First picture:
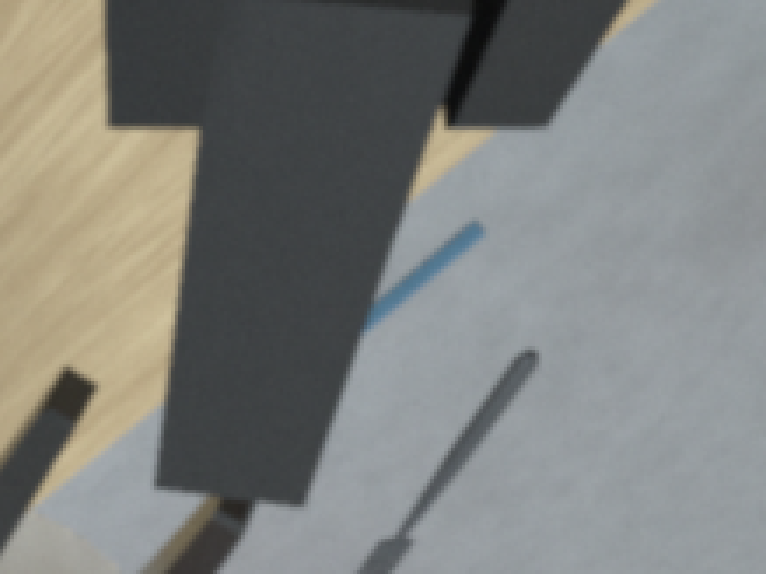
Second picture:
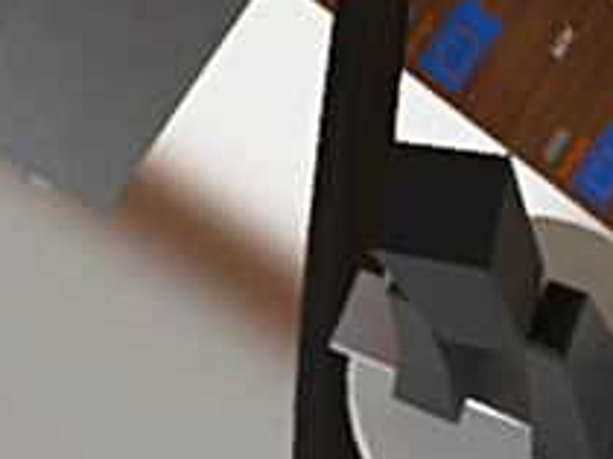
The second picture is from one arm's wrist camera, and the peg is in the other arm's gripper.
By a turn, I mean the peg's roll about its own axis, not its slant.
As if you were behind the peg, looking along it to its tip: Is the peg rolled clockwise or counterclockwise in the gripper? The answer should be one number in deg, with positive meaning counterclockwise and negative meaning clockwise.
-10
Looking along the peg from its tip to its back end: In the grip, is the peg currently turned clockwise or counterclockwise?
Counterclockwise
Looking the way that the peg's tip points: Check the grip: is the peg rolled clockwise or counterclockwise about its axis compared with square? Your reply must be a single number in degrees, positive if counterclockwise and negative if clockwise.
-10
